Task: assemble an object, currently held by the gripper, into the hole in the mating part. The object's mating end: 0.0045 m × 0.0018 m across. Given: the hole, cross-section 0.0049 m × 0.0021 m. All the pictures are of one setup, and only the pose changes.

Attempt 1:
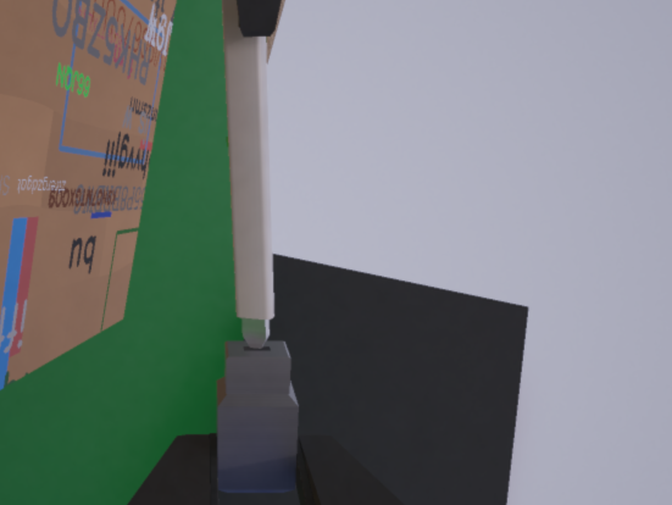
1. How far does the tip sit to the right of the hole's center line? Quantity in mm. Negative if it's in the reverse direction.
0

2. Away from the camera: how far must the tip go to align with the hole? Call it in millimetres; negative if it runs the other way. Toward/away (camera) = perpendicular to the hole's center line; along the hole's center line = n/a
0

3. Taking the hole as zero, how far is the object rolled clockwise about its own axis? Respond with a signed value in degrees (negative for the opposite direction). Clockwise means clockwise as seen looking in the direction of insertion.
+26

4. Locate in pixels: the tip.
(256, 347)

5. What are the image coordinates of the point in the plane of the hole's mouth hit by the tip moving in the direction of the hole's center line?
(256, 348)

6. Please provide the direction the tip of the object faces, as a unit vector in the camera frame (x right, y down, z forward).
[0.06, 0.96, 0.29]

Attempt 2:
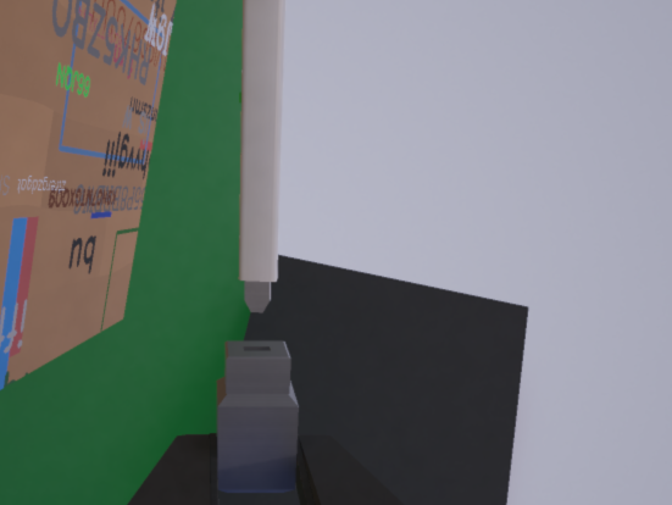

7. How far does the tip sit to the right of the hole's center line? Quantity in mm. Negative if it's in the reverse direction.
0

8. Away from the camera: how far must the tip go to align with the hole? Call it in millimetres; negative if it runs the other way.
0

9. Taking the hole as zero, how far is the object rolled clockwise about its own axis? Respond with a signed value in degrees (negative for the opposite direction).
+10

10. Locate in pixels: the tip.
(257, 311)

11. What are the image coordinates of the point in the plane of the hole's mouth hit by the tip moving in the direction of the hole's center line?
(256, 348)

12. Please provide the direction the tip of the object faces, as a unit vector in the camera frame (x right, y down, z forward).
[0.00, 0.96, 0.28]

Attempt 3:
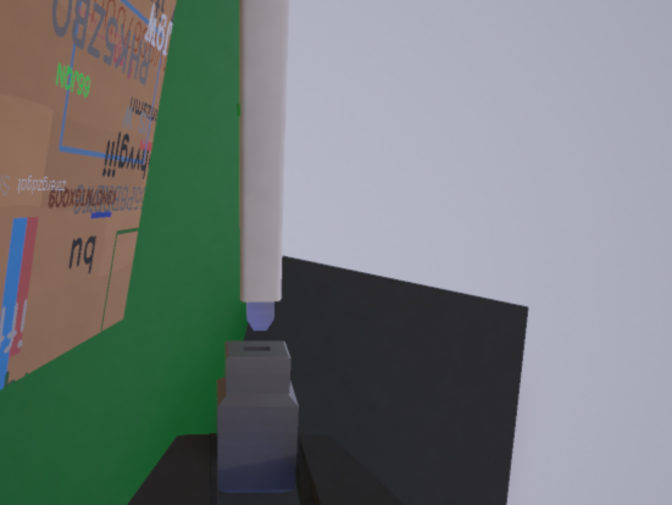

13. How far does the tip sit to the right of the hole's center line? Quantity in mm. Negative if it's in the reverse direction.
0

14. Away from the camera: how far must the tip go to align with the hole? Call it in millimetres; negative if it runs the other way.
+6

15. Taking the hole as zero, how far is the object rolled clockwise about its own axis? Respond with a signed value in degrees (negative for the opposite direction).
0

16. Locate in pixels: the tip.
(260, 329)

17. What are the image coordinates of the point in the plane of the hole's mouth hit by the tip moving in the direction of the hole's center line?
(259, 361)

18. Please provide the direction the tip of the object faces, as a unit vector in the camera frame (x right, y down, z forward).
[0.03, 0.90, 0.44]

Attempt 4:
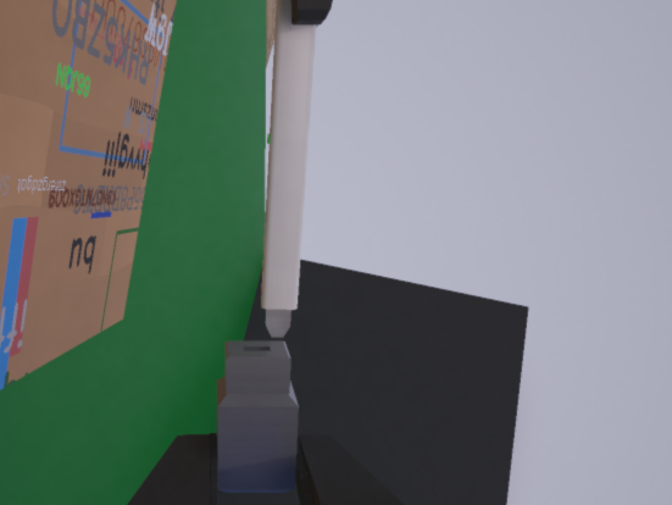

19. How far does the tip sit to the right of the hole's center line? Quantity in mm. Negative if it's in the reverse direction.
+4

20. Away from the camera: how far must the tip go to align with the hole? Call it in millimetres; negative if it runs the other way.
-6

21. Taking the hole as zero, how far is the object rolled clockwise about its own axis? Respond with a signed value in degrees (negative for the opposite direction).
0

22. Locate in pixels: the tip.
(277, 336)

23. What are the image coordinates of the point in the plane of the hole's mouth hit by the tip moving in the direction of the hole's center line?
(277, 337)

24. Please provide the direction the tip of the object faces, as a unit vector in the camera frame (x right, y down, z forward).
[-0.02, 0.95, 0.31]

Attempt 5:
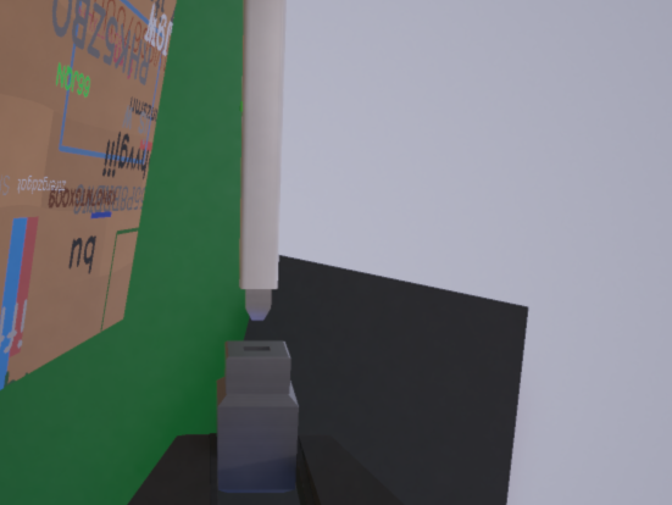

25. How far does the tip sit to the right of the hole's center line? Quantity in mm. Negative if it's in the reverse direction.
0

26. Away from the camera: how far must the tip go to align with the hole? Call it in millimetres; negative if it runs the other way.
0

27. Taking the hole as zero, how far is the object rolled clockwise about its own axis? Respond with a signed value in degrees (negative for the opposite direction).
0

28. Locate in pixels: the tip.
(257, 319)

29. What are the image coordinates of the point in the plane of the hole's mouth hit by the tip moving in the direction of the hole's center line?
(256, 348)

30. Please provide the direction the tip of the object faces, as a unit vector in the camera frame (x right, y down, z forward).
[0.00, 0.96, 0.28]
